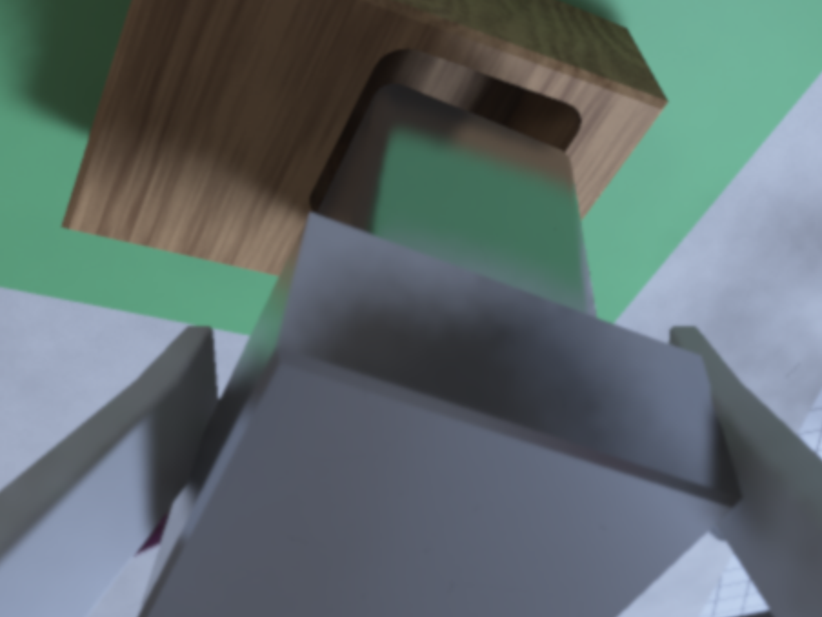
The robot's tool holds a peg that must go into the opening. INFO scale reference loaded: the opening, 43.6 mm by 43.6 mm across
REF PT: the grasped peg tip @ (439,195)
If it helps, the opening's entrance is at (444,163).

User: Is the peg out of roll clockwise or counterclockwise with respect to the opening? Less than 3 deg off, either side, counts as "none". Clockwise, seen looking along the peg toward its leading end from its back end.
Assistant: none
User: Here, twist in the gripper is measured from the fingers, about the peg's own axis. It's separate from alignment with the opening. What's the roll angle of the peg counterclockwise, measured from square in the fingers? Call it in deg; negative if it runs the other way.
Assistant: -26
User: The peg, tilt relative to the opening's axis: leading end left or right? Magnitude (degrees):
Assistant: right, 8 deg
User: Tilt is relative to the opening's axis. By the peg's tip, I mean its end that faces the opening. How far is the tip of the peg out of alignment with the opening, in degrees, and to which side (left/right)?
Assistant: 8 degrees, right
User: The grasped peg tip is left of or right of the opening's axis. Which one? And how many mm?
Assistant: left, 2.2 mm
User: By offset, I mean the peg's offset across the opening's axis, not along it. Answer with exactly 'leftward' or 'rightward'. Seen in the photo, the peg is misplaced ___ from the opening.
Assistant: leftward
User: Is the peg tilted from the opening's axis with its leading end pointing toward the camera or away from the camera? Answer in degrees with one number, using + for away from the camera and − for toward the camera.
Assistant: +6
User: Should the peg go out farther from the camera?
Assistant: No
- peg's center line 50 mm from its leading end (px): (428,398)
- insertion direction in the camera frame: [-0.15, -0.61, 0.78]
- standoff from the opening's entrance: 5.0 mm
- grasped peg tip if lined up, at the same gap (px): (447,179)
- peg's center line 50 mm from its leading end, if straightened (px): (478,413)
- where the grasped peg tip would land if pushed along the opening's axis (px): (436,178)
